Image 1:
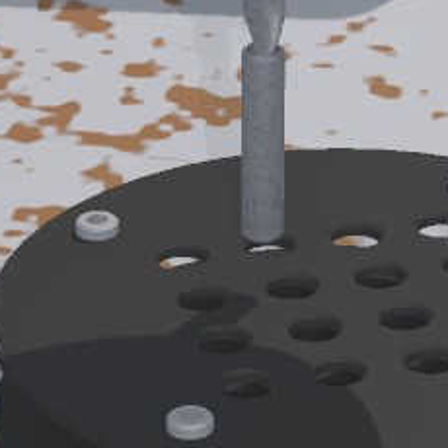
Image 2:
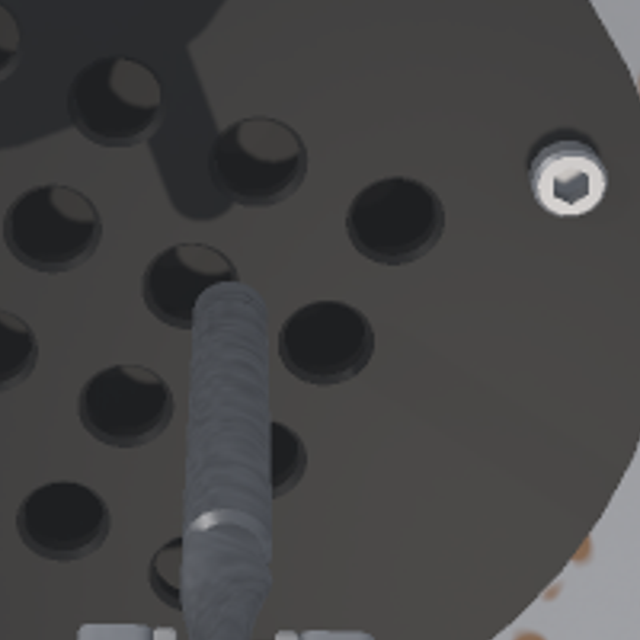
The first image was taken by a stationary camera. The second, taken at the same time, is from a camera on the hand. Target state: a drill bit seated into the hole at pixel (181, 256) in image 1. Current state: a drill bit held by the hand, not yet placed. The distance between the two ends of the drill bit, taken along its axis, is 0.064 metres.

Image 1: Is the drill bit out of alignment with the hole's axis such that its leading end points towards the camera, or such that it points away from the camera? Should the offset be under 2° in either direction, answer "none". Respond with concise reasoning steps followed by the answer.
If it were straight, the drill bit would be seen about 63° from end-on
It's seen about 60° from end-on
Its rear end leans 63 - 60 = 3° towards the camera, so its leading end points away from the camera
Answer: Away
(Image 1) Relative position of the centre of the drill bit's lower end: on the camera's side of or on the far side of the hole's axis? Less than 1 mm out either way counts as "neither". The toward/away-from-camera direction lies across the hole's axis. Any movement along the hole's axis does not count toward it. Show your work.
Image 1: leading end at [262, 234], hole at [181, 256]
Image 2: leading end at [230, 310], hole at [395, 221]
Let g be the gap along the axis, d the offset away from image 1's camera, and s the offset to the right in image 1
s ≈ 11.3 mm
In image 1 it looks 2.7 mm out along the axis: 0.89 g + 0.46 d = 2.7
In image 2 it looks -14.3 mm across the axis (right is positive): 0.6 d - 0.8 s = -14.3
Solving: g = 7.6 mm, d = -8.8 mm
Answer: Camera's side
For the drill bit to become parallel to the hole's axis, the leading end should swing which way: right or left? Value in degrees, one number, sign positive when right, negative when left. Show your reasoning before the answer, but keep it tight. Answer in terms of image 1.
Leading end at [262, 234]
30 mm back along its center line: [263, 40]
If it were straight, that would be at [259, 34]
The difference has a component of 3.7 px right
At about 7.47 px/mm, that's 3.7 / 7.47 = 0.5 mm
Its rear end leans asin(0.5 / 30) = 1° that way, so its leading end points left
Answer: 1
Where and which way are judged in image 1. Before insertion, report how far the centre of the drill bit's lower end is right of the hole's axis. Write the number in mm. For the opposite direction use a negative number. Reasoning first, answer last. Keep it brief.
Leading end at [262, 234], hole at [181, 256]
Gap along the axis ≈ 7.6 mm
Pushed straight in, it lands at [263, 283]
Its miss has a component of 81.6 px right
Scale that way ≈ 7.21 px/mm
Offset = 81.6 / 7.21 = 11.3 mm
Answer: 11.3
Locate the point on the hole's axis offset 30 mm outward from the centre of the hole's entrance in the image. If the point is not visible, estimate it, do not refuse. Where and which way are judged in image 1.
[176, 60]
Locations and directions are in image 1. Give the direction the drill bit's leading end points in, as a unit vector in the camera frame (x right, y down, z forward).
[0.00, 0.89, 0.45]
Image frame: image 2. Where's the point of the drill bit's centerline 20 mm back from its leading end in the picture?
[228, 468]
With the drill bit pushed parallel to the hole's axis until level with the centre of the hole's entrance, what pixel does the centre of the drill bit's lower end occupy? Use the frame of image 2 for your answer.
[225, 259]
